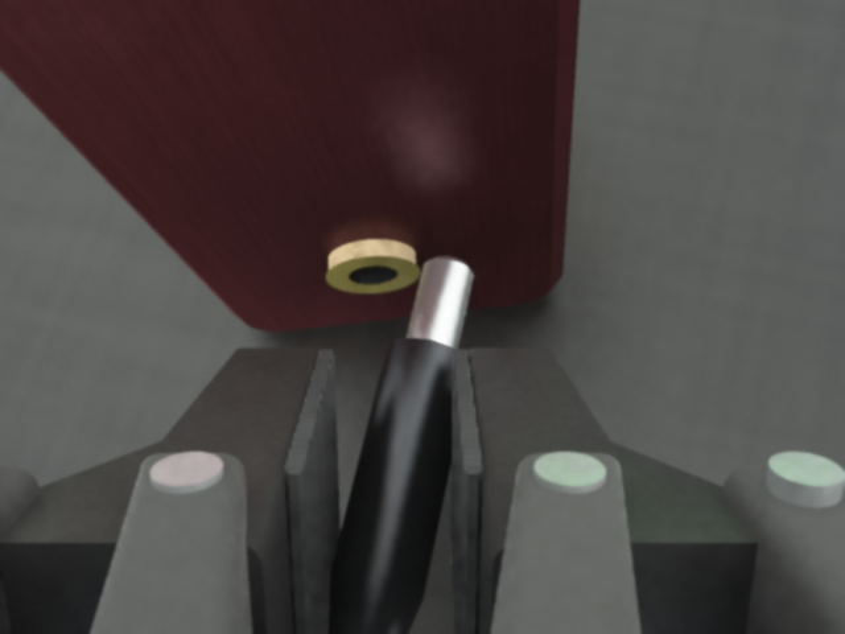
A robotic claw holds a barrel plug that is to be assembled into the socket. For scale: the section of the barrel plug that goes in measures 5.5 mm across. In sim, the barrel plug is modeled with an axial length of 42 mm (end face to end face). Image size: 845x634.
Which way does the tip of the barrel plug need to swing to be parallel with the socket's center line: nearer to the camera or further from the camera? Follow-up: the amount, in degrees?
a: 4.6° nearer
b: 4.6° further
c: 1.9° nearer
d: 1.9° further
a

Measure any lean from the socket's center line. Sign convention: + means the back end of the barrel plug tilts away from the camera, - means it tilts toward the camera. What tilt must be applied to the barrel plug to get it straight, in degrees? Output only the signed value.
+4.6

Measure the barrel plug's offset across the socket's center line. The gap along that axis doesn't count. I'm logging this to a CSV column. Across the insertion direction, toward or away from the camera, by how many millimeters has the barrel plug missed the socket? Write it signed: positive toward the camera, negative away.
7.5

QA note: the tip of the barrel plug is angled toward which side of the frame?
Right

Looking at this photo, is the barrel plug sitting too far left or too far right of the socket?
It's sitting too far right.

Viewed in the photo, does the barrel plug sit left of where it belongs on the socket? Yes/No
No
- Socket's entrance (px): [373, 275]
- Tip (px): [449, 265]
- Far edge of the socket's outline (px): [374, 284]
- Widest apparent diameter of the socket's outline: 50 px
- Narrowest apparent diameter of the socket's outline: 19 px
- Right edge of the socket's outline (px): [397, 273]
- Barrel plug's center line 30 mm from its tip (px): [387, 537]
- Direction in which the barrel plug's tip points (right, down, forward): [0.21, -0.89, 0.40]
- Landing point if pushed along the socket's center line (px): [447, 242]
